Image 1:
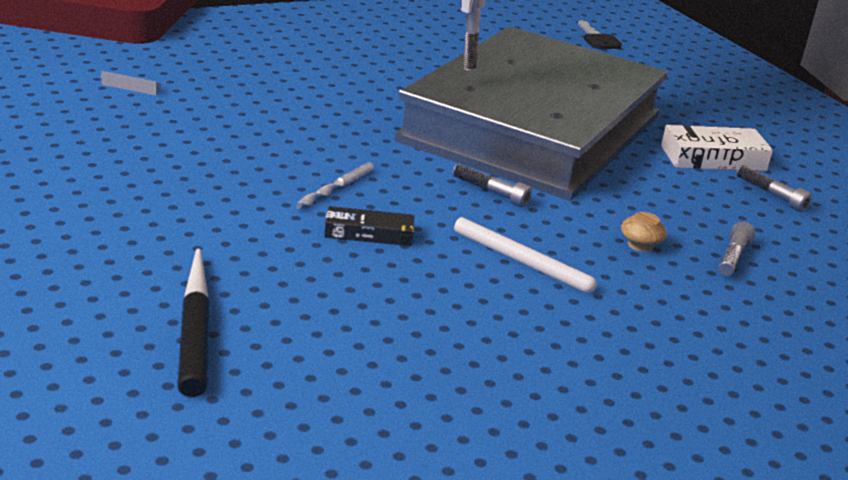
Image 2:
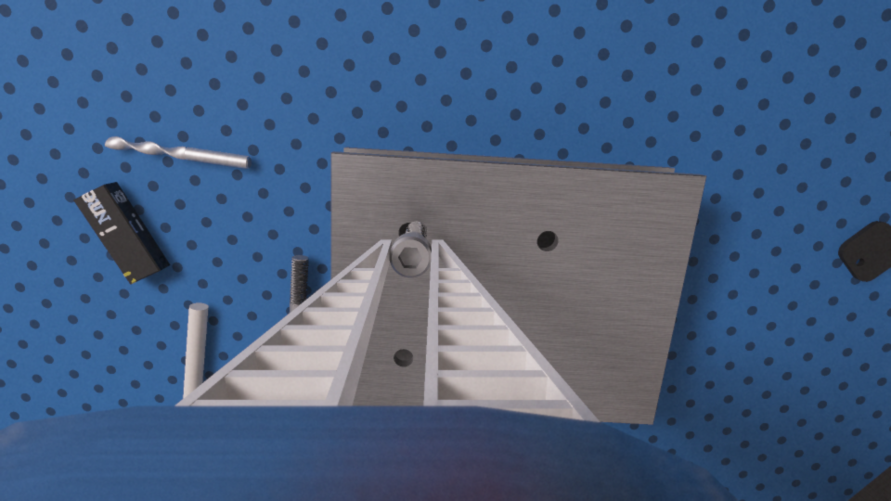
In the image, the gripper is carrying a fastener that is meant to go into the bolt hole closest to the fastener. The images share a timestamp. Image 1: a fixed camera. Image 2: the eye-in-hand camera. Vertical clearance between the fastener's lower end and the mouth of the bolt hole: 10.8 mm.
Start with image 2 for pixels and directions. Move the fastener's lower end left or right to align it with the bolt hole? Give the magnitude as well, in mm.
Left, 3.6 mm
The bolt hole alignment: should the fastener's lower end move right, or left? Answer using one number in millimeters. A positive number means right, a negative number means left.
-3.6
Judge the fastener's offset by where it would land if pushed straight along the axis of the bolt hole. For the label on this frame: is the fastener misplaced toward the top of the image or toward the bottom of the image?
Top
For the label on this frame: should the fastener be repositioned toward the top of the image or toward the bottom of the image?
Bottom
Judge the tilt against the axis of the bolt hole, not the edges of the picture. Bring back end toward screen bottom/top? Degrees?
Toward screen bottom, 4°
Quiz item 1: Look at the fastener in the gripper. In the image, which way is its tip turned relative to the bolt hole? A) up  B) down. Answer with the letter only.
B
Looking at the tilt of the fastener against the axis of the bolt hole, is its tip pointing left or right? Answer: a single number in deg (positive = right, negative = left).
0
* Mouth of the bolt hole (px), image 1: (470, 88)
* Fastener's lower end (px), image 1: (469, 68)
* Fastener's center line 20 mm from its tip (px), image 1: (472, 35)
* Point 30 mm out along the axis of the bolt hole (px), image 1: (476, 40)
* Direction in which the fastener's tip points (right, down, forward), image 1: [-0.05, 0.88, 0.48]
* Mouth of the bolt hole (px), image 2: (409, 233)
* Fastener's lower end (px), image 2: (416, 231)
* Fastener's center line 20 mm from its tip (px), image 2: (414, 241)
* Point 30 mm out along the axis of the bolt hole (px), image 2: (404, 253)
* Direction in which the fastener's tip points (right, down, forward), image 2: [0.00, -0.22, 0.98]
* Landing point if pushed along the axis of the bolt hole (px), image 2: (418, 224)
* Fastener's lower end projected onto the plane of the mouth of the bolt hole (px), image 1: (467, 85)
